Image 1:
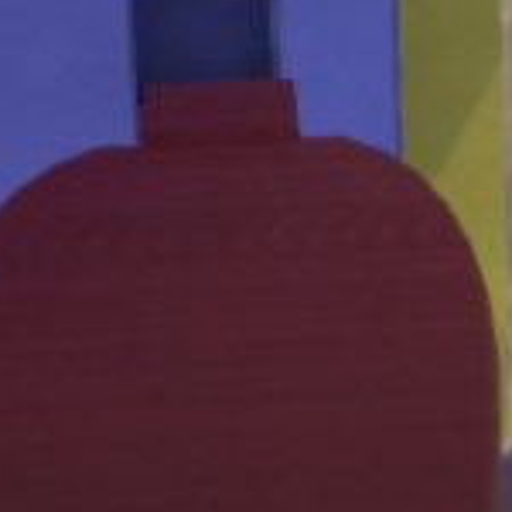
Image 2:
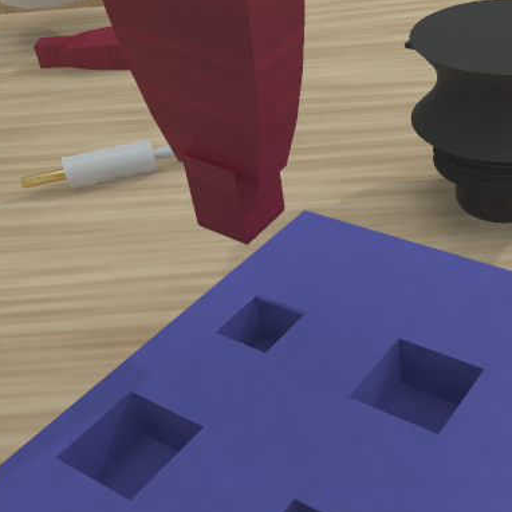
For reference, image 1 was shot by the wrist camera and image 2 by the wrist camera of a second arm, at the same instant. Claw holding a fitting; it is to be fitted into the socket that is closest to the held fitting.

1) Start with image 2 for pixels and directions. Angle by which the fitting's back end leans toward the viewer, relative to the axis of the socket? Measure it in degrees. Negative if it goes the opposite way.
6
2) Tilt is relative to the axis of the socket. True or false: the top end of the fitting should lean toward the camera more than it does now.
False
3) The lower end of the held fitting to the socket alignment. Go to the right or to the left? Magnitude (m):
0.000 m
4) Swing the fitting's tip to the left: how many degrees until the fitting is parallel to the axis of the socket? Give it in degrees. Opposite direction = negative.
0
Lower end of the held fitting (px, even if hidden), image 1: (223, 151)
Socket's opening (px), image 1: (208, 59)
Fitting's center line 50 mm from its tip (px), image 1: (216, 432)
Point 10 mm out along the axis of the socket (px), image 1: (217, 97)
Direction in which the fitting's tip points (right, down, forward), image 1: [-0.02, -0.09, 1.00]
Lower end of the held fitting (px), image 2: (242, 219)
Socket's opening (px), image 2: (259, 321)
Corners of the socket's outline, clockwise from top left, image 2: (214, 330), (254, 295), (303, 313), (265, 350)
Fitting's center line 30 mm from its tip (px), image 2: (208, 39)
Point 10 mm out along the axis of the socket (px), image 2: (250, 276)
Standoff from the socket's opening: 0.021 m
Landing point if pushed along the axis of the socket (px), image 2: (261, 321)
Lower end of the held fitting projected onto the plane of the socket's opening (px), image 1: (204, 61)
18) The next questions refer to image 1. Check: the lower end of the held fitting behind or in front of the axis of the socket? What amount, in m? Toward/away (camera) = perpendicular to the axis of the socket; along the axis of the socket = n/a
0.000 m
